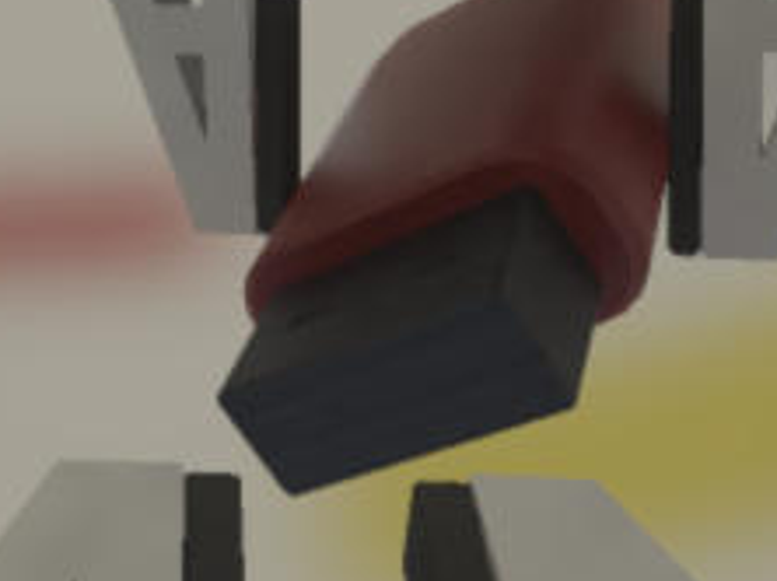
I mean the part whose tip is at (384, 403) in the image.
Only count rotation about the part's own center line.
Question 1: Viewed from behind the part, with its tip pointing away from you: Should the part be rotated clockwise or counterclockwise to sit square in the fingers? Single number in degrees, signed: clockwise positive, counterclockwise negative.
-28
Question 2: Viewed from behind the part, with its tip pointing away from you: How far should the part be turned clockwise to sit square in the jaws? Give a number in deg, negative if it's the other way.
-28
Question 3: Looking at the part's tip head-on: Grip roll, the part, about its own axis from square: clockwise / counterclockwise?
counterclockwise
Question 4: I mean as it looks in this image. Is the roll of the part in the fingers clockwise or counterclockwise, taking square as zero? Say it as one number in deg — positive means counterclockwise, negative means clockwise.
28
